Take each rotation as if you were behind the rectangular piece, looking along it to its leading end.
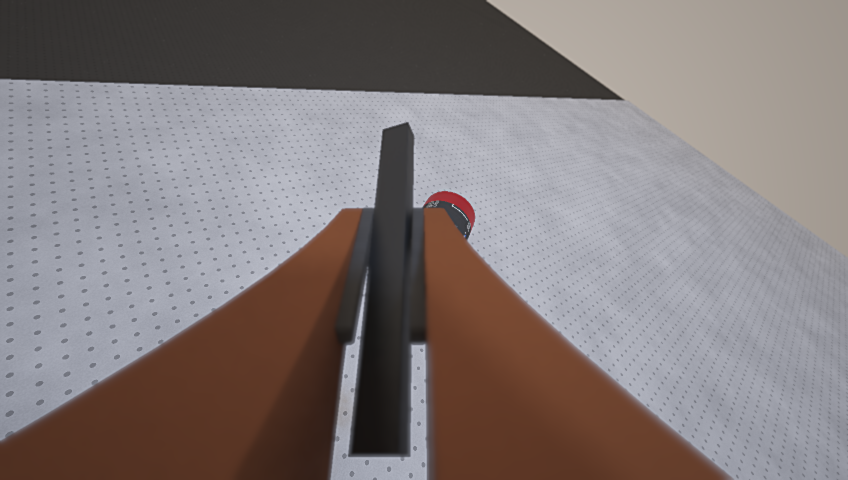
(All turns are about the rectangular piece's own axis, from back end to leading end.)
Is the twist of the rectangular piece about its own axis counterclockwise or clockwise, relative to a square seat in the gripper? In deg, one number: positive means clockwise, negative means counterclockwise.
-19
